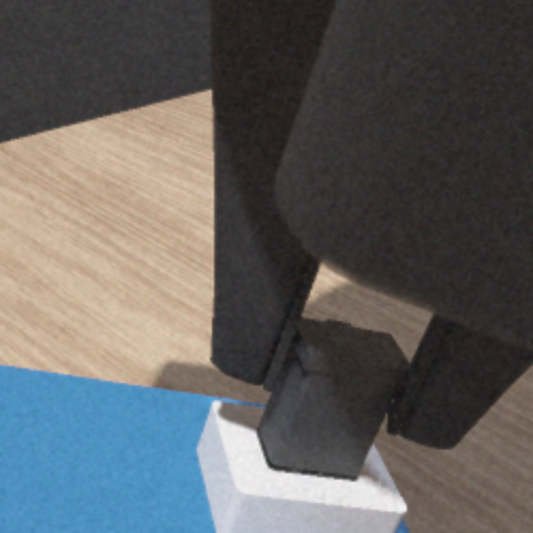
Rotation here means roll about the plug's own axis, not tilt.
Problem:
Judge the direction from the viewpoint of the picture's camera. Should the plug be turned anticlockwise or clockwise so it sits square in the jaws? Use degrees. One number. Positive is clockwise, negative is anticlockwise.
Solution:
20.9
